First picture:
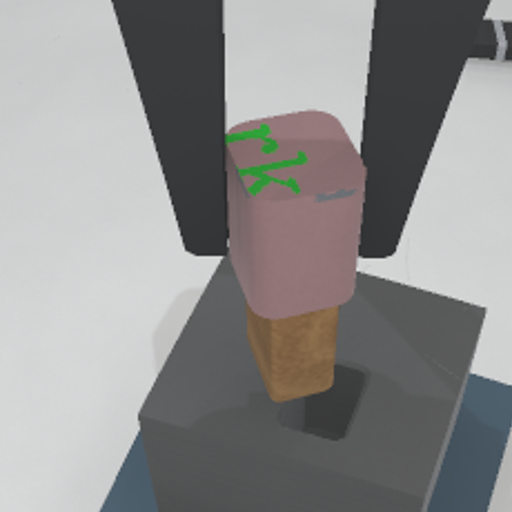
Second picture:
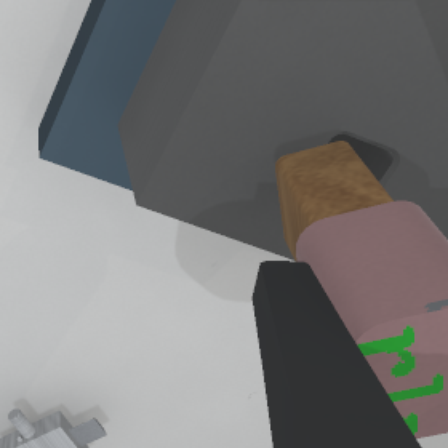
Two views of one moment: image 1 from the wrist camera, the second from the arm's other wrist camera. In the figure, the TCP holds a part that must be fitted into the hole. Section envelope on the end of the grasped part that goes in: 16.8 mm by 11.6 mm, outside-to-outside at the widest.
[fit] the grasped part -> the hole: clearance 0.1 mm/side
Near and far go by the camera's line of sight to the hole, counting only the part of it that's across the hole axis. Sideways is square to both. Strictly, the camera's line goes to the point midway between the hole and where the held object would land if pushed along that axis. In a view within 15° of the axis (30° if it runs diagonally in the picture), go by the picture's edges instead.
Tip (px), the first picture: (289, 362)
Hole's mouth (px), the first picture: (324, 395)
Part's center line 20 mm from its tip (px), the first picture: (291, 287)
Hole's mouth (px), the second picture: (339, 188)
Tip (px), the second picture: (315, 192)
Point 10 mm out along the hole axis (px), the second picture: (358, 215)
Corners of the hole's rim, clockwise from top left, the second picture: (337, 132), (399, 156), (341, 240), (282, 219)
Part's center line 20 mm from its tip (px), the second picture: (353, 253)
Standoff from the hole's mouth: 6.8 mm
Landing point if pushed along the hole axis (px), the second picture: (303, 174)
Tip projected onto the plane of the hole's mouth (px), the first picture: (289, 385)
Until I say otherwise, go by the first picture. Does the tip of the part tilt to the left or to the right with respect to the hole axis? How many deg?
0°
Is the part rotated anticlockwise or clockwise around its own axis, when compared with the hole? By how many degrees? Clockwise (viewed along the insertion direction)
37° anticlockwise
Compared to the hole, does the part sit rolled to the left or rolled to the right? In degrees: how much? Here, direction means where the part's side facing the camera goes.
37° right
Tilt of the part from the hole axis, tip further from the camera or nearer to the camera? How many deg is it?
0°
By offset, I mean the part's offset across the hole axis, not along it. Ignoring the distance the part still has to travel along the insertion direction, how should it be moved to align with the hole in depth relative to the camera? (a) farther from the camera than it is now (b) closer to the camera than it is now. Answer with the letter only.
b
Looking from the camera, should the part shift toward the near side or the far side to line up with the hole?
Near side
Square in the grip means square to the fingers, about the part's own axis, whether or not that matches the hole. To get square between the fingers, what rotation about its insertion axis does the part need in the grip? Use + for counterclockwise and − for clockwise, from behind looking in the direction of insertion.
-19°
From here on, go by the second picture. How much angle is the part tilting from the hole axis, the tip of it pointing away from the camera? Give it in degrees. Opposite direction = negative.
0
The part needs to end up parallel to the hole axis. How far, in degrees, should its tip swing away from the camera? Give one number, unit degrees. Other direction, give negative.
0
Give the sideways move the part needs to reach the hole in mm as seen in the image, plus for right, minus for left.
+3.5 mm
